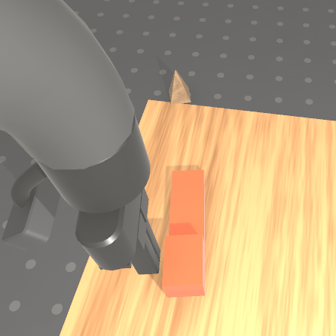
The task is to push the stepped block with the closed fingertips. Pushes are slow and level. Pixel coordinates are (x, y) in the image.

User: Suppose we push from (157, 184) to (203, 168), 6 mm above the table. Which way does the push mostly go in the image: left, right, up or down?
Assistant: right

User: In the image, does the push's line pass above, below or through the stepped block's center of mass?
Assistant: Above it

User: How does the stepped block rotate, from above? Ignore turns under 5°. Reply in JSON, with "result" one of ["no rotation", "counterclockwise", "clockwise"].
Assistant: {"result": "clockwise"}
